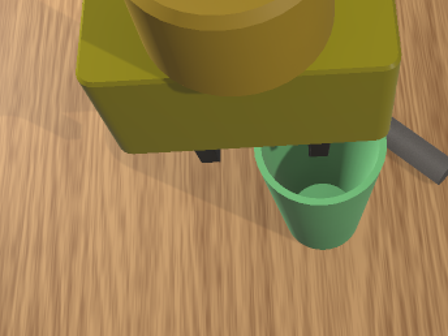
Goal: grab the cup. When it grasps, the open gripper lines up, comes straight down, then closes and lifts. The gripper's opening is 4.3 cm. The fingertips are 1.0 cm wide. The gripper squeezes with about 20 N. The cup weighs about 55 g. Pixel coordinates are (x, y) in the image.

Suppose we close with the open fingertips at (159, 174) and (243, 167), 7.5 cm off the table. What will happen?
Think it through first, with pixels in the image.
Way in: a finger hits the cup at (255, 156).
Answer: A finger hits the cup on the way in.
